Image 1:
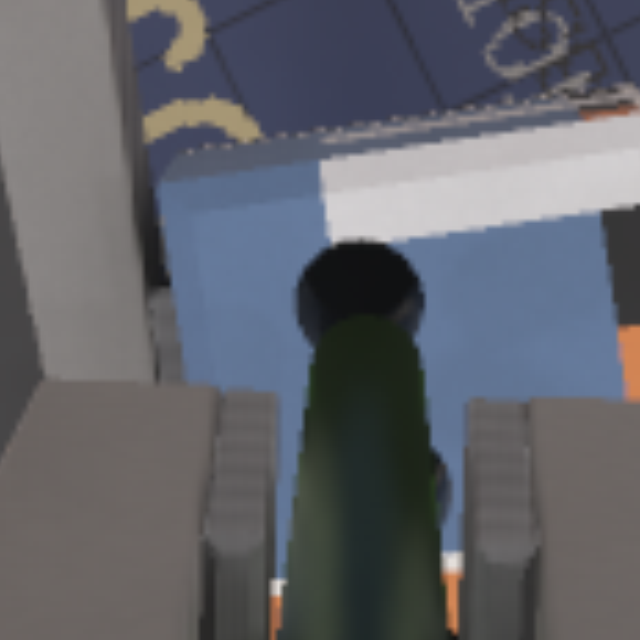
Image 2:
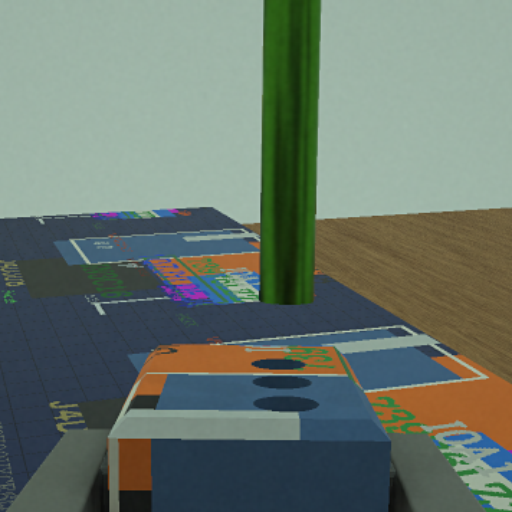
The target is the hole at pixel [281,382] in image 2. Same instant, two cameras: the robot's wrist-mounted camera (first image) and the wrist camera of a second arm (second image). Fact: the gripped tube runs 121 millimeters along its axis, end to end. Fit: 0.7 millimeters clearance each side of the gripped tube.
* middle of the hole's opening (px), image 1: (387, 493)
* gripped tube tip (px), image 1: (366, 371)
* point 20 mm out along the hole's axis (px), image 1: (389, 553)
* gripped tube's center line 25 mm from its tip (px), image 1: (365, 438)
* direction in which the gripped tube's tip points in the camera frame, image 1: [0.02, -0.06, 1.00]
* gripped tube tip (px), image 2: (286, 300)
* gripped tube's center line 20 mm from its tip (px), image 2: (289, 127)
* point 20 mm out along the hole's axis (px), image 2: (284, 227)
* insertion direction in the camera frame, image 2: [-0.01, 0.98, 0.18]
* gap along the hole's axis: 11.9 mm
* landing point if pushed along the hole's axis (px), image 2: (284, 398)
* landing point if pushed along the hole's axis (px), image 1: (366, 345)
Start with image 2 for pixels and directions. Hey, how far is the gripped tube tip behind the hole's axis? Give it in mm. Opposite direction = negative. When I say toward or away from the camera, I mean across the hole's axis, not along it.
-9.1
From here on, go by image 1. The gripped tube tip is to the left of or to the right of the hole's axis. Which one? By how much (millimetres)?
1.3 mm left
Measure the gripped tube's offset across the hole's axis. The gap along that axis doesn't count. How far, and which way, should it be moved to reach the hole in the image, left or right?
1.3 mm right
